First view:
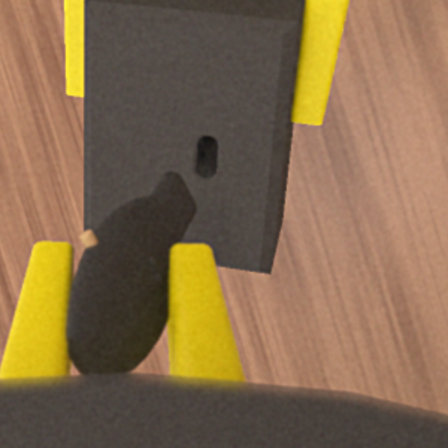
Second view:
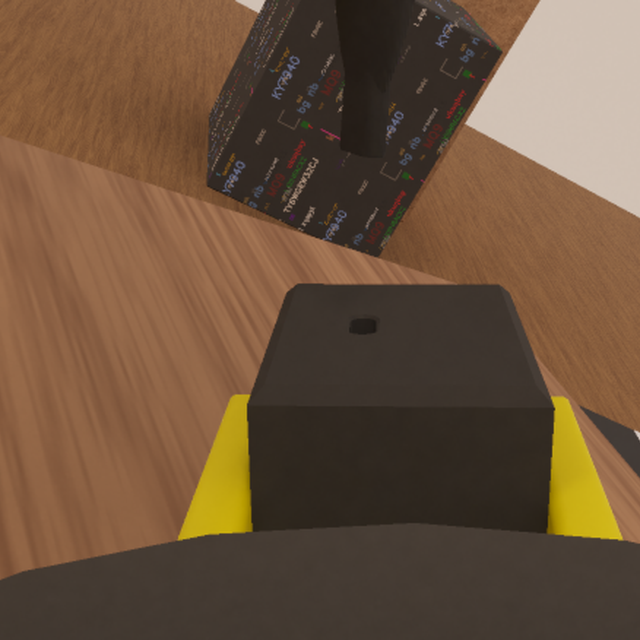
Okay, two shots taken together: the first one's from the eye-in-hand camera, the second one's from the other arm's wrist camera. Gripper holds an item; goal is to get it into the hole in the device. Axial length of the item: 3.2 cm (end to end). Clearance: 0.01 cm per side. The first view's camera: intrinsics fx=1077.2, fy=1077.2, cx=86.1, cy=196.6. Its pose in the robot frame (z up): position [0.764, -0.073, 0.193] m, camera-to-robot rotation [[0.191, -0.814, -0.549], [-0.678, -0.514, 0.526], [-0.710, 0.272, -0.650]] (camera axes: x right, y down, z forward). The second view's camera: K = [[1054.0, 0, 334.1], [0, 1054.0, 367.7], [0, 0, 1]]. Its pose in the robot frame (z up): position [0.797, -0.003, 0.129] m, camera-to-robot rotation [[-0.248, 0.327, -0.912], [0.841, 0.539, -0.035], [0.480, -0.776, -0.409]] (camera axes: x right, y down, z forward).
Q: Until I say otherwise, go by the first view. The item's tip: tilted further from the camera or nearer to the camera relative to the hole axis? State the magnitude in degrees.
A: 1.3 degrees nearer

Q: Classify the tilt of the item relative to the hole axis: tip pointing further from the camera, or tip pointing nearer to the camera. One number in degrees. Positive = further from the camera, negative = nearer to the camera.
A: -1.3

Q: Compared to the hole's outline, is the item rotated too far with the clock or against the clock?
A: against

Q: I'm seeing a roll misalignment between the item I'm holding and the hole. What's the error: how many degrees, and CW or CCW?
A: 30.6° CCW

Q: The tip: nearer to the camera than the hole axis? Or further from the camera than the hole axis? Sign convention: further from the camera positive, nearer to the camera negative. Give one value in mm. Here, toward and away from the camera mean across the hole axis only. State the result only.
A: -5.1

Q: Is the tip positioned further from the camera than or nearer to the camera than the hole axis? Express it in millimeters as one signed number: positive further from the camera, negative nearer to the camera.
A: -5.1

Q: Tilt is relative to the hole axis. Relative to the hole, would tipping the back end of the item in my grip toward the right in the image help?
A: Yes

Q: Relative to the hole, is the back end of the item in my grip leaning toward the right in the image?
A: No

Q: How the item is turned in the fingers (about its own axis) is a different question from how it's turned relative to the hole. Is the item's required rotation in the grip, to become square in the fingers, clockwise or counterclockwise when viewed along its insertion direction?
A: Clockwise

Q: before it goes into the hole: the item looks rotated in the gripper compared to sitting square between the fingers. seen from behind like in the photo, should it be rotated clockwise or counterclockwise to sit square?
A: clockwise
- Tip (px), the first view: (179, 193)
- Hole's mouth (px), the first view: (206, 158)
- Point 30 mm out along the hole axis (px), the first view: (158, 286)
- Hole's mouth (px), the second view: (362, 324)
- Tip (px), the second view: (361, 152)
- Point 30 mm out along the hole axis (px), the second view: (361, 24)
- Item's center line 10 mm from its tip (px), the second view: (370, 42)
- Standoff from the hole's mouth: 18.6 mm
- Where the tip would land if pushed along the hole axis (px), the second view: (362, 339)
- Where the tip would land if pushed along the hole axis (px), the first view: (208, 122)
